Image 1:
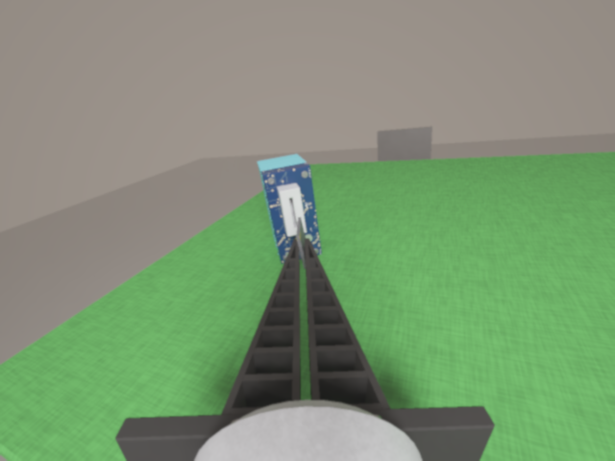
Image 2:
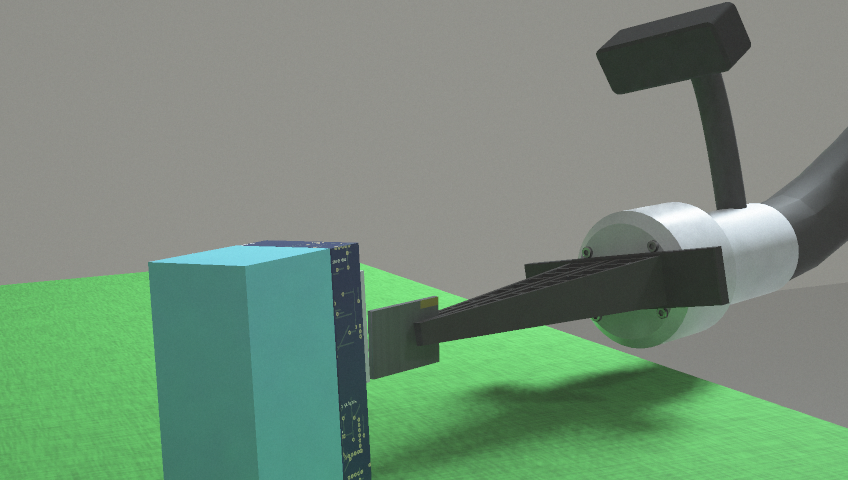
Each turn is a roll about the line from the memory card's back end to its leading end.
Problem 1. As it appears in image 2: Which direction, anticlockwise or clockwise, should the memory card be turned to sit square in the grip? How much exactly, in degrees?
Anticlockwise, 11°

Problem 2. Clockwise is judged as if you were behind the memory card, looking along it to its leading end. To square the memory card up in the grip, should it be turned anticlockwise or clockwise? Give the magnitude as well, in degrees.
Clockwise, 11°

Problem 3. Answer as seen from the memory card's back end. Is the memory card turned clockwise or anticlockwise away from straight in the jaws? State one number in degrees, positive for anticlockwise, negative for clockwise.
11

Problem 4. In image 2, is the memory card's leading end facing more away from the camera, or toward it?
Toward
